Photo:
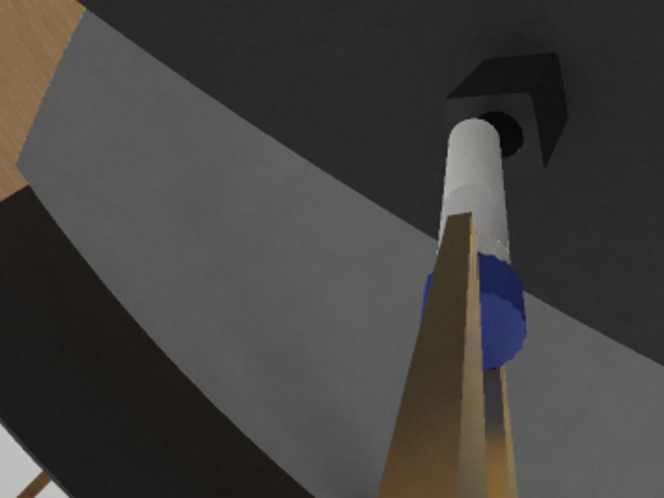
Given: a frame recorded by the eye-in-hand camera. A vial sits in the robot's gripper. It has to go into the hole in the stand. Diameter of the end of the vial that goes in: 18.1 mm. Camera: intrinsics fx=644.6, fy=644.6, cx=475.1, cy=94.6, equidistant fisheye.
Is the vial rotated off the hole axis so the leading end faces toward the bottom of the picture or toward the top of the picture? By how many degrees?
down, 3 deg
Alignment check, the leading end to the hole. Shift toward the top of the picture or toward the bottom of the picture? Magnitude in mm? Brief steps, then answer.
Leading end at (474, 141), hole at (497, 135)
Gap along the axis ≈ 11.5 mm
Pushed straight in, it lands at (483, 128)
Its miss has a component of 5.3 px toward the top of the picture
Scale that way ≈ 2.45 px/mm
Offset = 5.3 / 2.45 = 2.2 mm
Answer: down, 2.2 mm
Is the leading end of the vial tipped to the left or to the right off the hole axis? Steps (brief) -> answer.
Leading end at (474, 141)
50 mm back along its center line: (473, 208)
If it were straight, that would be at (421, 211)
The difference has a component of 50.7 px to the right
At about 3.31 px/mm, that's 50.7 / 3.31 = 15.3 mm
Its tail end leans asin(15.3 / 50) = 18° that way, so its leading end points to the left
Answer: left
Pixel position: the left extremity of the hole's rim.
(473, 132)
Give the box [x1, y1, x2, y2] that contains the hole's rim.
[473, 112, 522, 158]
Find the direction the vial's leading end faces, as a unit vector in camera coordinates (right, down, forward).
[0.00, -0.32, 0.95]
